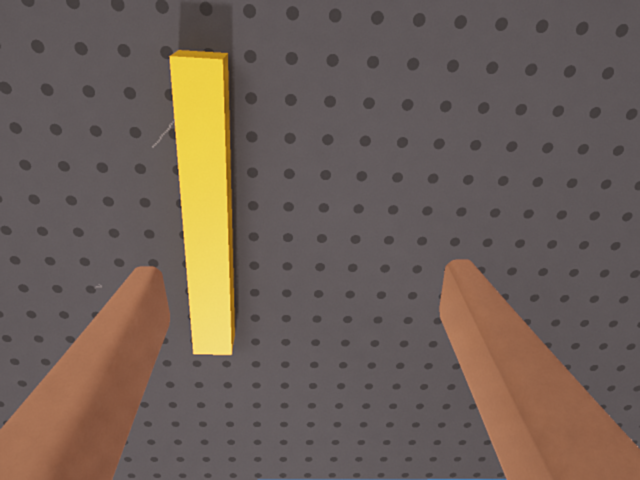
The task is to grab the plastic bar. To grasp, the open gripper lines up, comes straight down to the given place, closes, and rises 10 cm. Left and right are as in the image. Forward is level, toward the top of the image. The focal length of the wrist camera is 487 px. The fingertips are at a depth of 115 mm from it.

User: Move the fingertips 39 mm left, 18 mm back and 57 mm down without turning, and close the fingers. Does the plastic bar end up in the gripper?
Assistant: No
